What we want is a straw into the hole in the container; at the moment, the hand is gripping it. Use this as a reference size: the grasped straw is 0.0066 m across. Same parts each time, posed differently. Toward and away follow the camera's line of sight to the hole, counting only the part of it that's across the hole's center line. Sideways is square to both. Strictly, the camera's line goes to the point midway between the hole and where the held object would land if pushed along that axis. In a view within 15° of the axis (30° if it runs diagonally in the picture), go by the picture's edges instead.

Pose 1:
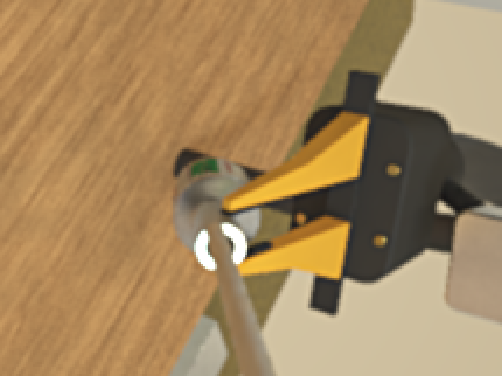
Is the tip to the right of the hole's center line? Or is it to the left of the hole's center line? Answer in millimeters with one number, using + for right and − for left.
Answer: -1.0
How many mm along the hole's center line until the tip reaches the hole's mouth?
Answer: Unclear from this far: probably 0 to 20 mm. A closer look would help.

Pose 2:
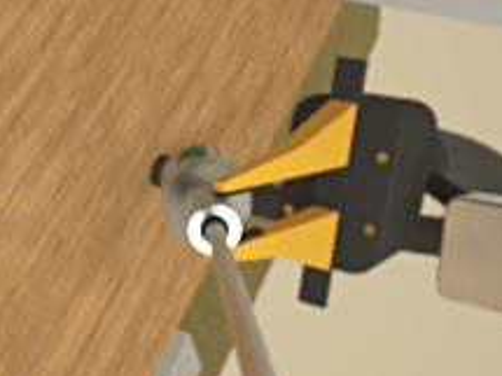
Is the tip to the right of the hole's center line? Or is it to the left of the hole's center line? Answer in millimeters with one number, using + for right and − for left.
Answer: 0.0
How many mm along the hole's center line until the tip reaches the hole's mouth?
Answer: Unclear from this far: probably 0 to 12 mm. A closer look would help.

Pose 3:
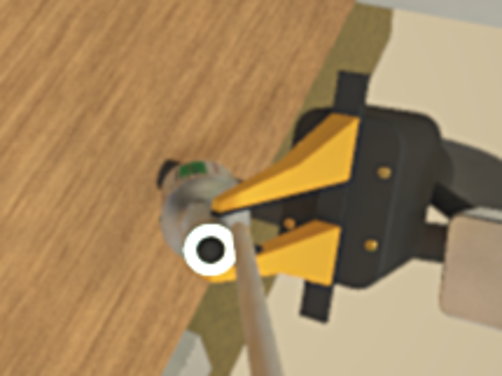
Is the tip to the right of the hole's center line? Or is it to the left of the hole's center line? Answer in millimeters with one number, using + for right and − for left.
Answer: 10.6
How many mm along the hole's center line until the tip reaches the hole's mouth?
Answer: Unclear from this far: probably 0 to 9 mm. A closer look would help.

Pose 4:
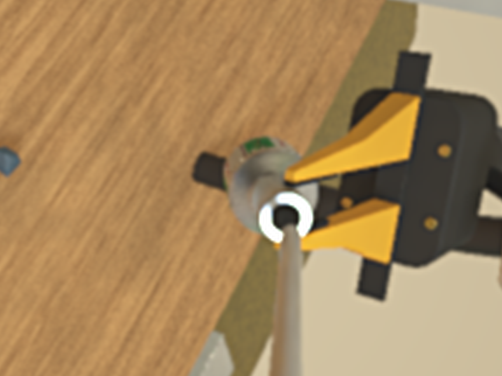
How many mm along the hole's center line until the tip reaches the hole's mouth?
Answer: Unclear from this far: probably 0 to 19 mm. A closer look would help.

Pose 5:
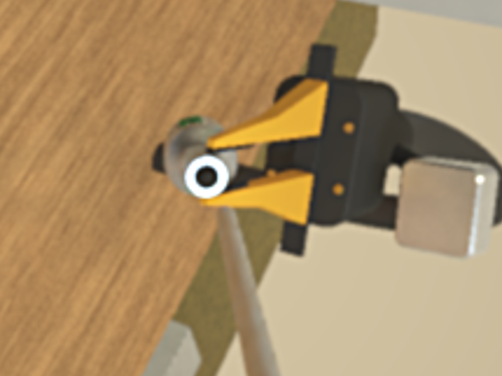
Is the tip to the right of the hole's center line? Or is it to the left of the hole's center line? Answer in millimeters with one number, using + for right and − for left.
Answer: 1.1
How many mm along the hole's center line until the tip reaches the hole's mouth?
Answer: Unclear when looking along the axis: probably 48 to 80 mm. A side view would settle it.

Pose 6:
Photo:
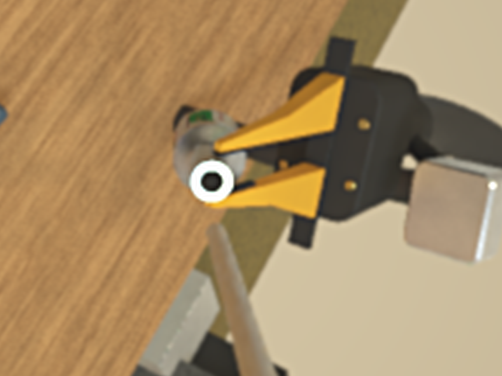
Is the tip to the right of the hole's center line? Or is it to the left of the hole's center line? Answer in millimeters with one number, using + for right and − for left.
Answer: -0.7
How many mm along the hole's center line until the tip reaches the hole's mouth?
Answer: Unclear from this far: probably 48 to 80 mm. A closer look would help.

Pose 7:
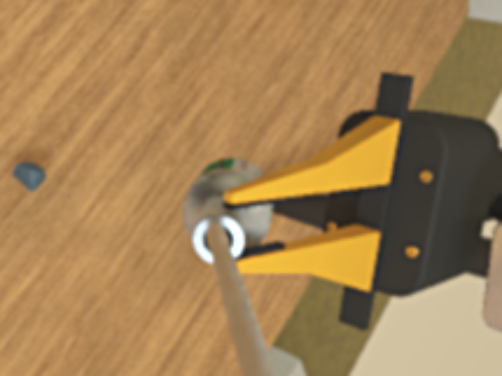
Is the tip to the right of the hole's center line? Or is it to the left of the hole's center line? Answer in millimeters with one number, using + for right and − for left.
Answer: -1.6
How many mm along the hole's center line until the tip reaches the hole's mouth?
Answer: Unclear from this far: probably 0 to 14 mm. A closer look would help.
